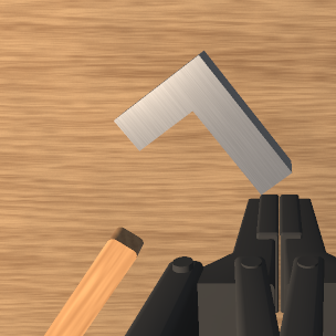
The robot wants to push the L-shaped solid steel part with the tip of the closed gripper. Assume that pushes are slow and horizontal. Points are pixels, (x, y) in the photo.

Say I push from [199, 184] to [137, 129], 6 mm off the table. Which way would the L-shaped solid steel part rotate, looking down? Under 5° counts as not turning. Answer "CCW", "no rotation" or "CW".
CW
